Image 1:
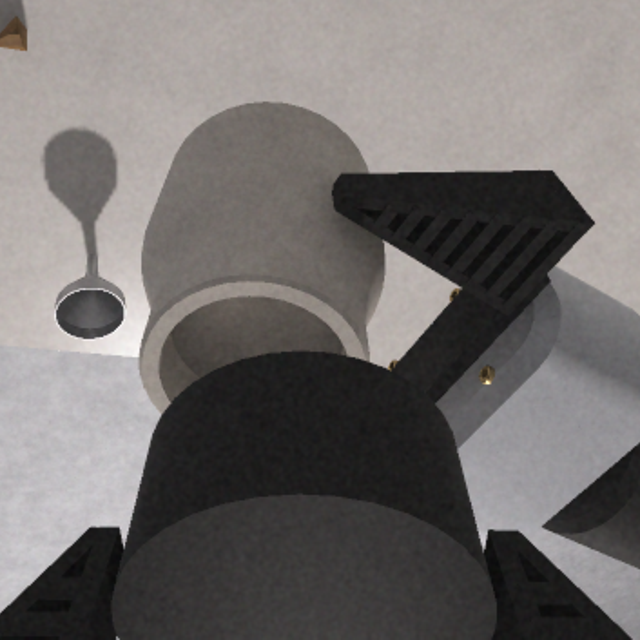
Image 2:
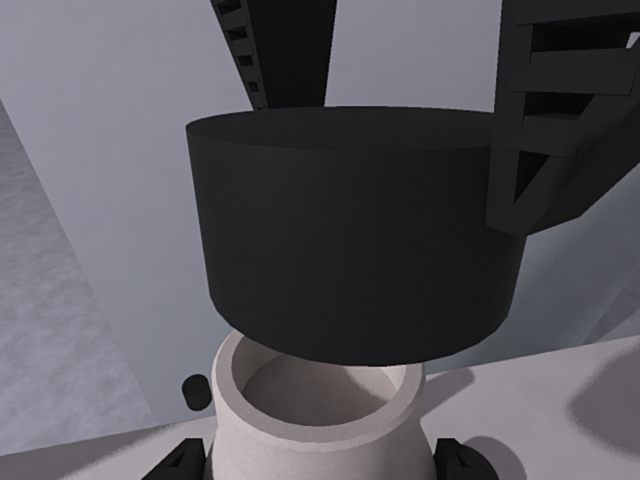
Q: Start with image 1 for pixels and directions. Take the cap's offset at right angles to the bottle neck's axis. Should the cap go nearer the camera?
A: No
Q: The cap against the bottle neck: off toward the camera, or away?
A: toward the camera
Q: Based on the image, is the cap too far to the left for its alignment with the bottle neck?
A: No
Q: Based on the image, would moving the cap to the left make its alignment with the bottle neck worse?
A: No
